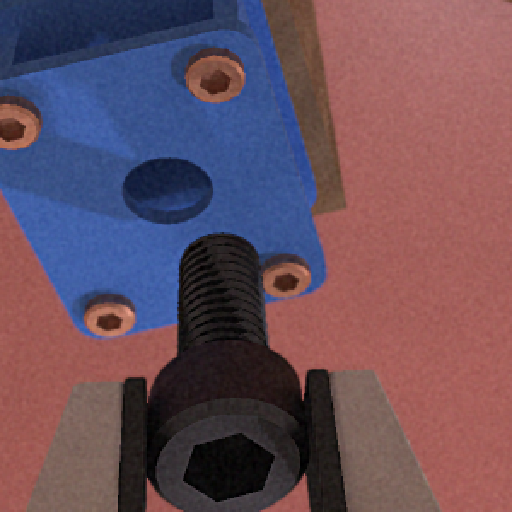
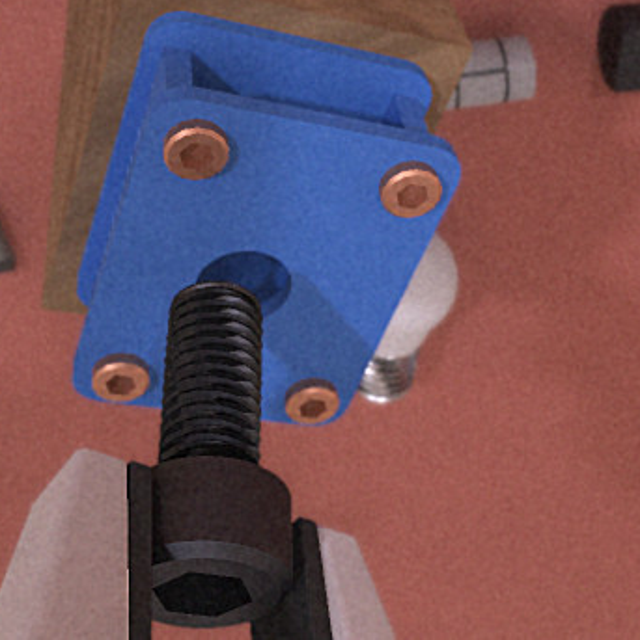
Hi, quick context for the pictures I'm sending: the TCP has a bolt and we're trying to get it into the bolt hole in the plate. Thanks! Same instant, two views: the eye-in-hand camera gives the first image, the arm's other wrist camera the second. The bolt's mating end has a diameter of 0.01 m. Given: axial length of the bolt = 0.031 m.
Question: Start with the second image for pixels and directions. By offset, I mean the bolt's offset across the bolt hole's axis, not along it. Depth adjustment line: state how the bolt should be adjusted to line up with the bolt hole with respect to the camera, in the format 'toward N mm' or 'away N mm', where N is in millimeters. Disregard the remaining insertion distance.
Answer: away 6.4 mm

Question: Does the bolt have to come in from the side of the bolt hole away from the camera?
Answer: No

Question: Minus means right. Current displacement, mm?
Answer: 3.2 mm

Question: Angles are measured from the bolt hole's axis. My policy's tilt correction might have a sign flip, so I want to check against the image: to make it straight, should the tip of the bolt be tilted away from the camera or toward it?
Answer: The tip should be tilted away from the camera.

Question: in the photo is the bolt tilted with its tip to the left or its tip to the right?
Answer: right

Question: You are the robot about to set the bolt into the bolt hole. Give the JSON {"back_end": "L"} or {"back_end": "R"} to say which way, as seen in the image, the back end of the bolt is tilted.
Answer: {"back_end": "L"}

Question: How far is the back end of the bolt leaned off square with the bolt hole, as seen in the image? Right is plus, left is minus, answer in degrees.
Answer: -6°
